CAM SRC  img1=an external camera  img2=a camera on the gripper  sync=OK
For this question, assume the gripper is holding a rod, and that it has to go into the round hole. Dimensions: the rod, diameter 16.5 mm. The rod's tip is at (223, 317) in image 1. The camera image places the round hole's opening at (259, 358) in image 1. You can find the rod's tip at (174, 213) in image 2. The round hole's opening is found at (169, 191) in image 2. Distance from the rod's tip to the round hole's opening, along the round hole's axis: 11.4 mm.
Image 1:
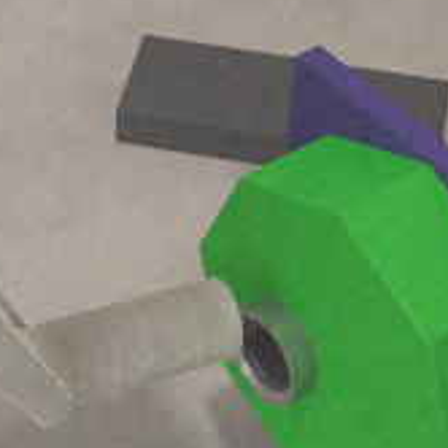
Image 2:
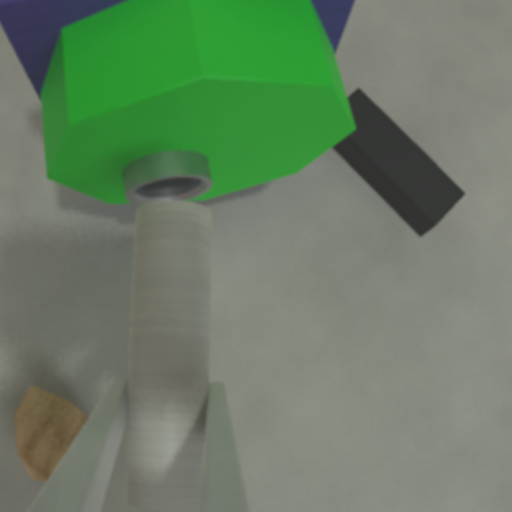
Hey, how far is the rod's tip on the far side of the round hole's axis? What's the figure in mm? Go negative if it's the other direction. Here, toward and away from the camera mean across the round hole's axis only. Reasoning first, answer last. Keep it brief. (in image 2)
Image 2: tip at (174, 213), round hole at (169, 191)
Image 1: tip at (223, 317), round hole at (259, 358)
Let g be the gap along the axis, d the offset away from image 2's camera, and s the offset to the right in image 2
s ≈ 0.3 mm
In image 2 it looks 4.9 mm out along the axis: 0.95 g + 0.31 d = 4.9
In image 1 it looks -10.4 mm across the axis (down is positive): 0.56 d + 0.83 s = -10.4
Solving: g = 11.4 mm, d = -19.0 mm
=> -19.0
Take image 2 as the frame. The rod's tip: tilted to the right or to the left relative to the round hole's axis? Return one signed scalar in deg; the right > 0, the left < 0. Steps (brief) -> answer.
Tip at (174, 213)
50 mm back along its center line: (167, 449)
If it were straight, that would be at (217, 444)
The difference has a component of 49.0 px to the left
At about 4.96 px/mm, that's 49.0 / 4.96 = 9.9 mm
Its rear end leans asin(9.9 / 50) = 11° that way, so its tip points to the right
=> 11
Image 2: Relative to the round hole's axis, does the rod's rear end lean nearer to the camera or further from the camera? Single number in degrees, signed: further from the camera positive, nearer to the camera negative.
-3
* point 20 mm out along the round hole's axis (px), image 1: (182, 400)
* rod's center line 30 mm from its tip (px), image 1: (82, 356)
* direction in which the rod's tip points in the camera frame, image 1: [0.89, -0.21, 0.41]
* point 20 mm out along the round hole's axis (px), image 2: (182, 268)
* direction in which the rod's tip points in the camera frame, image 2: [0.00, -0.92, 0.39]
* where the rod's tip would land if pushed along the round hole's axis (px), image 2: (166, 164)
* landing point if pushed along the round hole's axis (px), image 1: (268, 294)
